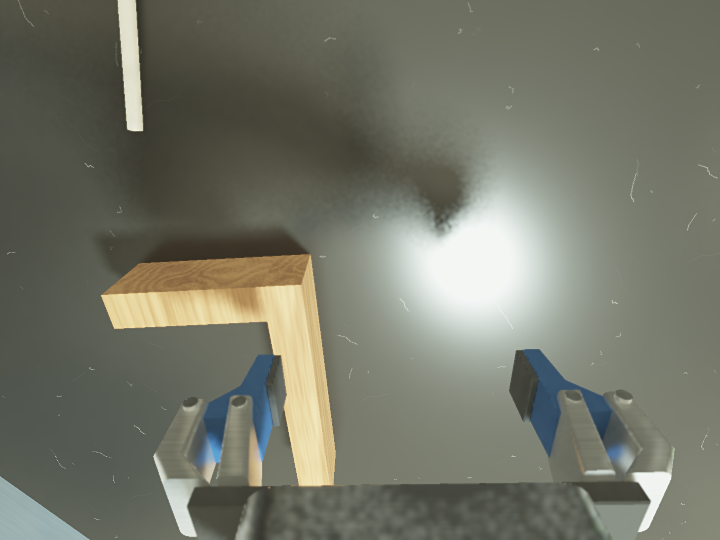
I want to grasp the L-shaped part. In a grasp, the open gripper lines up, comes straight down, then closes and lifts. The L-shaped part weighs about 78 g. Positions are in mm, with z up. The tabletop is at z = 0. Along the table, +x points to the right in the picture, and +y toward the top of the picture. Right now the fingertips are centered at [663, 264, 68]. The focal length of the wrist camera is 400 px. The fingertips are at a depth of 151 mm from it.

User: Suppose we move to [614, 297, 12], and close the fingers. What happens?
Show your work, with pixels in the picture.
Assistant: Open fingertips: [197, 238] and [379, 234]
Their height above the table: 12 mm
Way in: clear.
Between the pads: nothing. They close 5 mm to the side of it.
Answer: The fingers miss it, and close on air.

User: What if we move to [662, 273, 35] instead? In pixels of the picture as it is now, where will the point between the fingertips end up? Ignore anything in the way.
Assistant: [391, 305]

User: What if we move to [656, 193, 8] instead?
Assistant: [373, 398]
